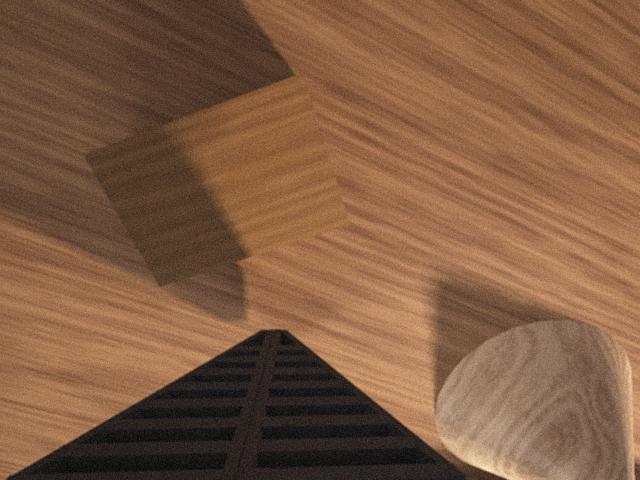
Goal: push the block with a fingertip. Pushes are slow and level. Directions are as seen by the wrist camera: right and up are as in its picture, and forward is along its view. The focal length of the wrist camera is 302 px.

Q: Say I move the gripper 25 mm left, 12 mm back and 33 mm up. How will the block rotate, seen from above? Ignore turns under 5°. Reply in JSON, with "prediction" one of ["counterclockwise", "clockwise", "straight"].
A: {"prediction": "clockwise"}
